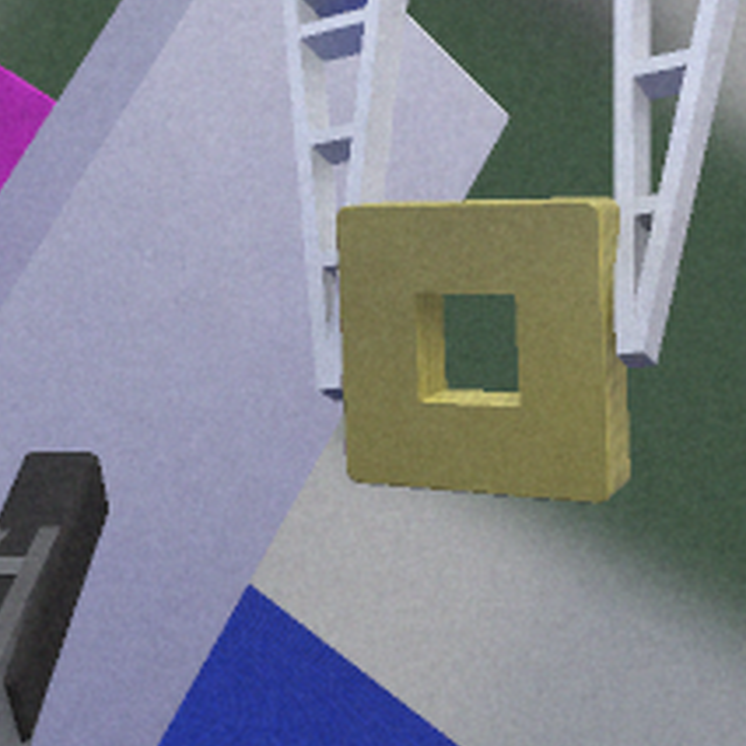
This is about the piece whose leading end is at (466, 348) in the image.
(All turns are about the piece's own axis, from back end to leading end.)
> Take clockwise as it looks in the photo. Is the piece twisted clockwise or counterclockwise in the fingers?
Clockwise

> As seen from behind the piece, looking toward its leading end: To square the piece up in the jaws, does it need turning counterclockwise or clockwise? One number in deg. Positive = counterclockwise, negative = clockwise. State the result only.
-8
